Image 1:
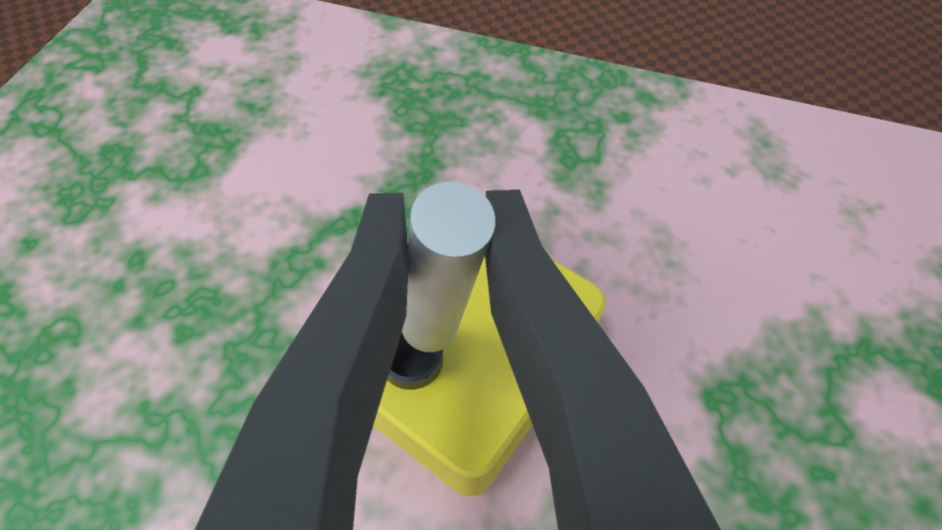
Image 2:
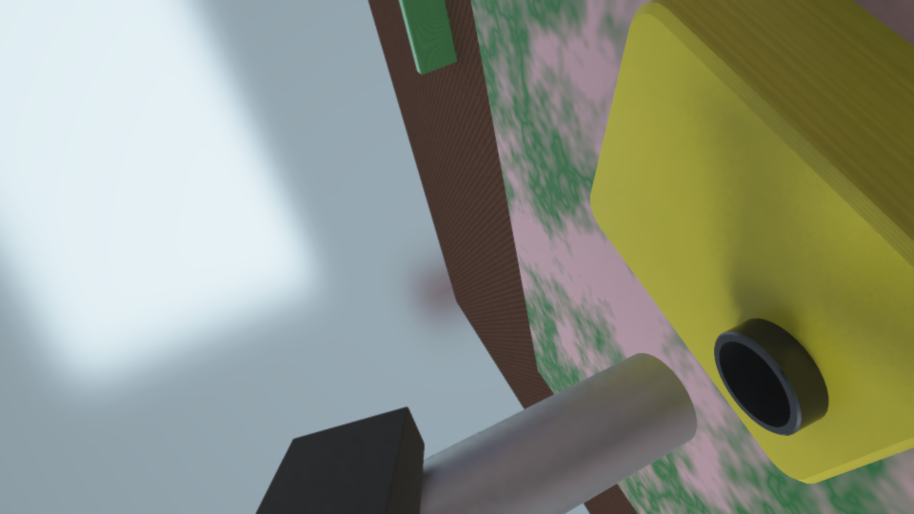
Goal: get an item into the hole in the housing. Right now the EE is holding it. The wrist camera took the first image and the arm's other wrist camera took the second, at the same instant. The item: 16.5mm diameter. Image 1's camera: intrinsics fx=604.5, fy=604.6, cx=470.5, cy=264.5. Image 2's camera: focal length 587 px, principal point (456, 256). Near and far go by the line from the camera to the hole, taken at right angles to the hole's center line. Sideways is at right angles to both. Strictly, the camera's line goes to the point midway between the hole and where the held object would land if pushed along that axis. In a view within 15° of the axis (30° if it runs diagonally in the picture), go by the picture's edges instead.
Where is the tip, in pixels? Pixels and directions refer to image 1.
(429, 324)
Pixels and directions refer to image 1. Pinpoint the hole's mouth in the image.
(410, 351)
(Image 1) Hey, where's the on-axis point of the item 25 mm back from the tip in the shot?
(436, 293)
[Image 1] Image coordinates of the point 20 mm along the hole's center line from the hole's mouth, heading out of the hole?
(405, 323)
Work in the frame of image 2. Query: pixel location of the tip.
(659, 397)
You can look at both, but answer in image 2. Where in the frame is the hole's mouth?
(752, 383)
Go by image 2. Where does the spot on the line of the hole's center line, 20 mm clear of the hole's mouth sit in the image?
(659, 433)
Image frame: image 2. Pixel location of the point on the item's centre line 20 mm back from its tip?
(564, 448)
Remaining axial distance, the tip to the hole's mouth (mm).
18 mm
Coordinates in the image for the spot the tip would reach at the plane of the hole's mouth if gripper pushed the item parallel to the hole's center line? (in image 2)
(746, 352)
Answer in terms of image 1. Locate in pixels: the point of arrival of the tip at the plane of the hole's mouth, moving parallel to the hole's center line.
(432, 350)
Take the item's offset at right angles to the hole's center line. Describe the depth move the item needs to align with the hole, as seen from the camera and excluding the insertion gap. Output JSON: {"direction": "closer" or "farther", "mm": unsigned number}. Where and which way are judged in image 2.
{"direction": "farther", "mm": 4}
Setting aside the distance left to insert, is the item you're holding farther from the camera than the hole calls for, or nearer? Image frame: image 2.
Nearer
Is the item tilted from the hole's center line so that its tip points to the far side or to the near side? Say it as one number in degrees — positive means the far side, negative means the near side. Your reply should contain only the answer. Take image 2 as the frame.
10.1
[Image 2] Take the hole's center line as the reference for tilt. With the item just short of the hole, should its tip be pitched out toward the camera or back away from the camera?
Out toward the camera
